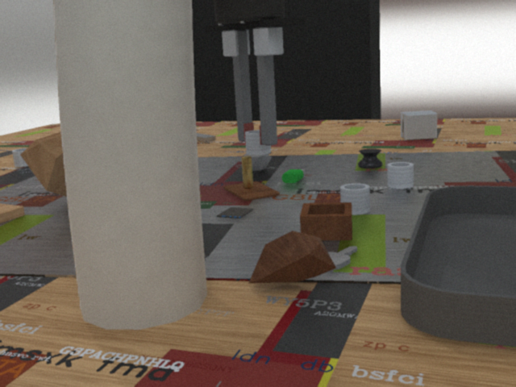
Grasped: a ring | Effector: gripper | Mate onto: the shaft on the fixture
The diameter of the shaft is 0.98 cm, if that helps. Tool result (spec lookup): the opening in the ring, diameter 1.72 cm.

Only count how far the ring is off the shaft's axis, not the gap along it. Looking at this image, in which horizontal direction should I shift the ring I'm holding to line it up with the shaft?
To the left.
